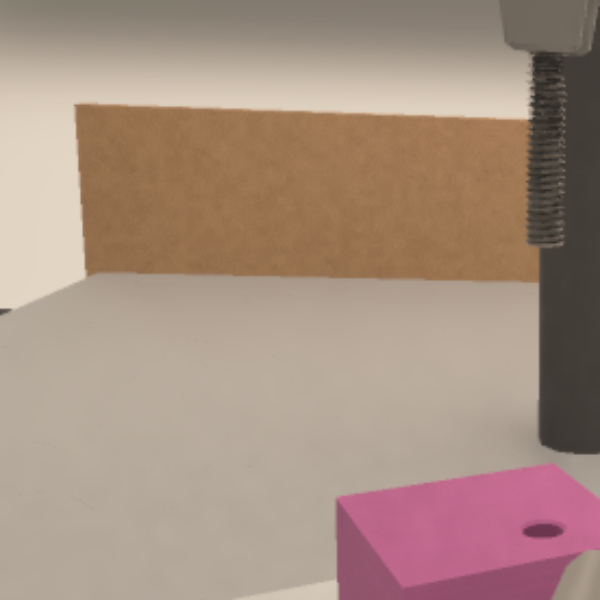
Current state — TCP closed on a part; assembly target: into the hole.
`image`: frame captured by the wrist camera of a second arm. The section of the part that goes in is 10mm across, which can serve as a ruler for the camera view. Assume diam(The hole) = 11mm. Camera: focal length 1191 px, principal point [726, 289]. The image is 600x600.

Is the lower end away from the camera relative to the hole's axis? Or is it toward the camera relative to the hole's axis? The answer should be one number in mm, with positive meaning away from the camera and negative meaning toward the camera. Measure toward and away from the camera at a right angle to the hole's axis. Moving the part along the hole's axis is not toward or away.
-0.1
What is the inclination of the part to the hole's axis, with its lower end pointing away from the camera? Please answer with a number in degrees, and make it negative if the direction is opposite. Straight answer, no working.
0.0
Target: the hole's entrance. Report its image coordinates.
[543, 528]
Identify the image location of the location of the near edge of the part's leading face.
[544, 247]
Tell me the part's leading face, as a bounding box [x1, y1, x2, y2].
[525, 241, 563, 247]
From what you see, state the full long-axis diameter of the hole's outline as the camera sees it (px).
41 px
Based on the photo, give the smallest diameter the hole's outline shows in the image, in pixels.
16 px
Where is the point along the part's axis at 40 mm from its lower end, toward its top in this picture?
[546, 85]
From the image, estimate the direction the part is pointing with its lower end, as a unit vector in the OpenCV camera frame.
[-0.04, 0.98, 0.20]
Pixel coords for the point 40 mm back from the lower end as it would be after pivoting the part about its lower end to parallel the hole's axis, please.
[546, 85]
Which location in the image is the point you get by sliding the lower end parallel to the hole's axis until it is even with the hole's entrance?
[541, 528]
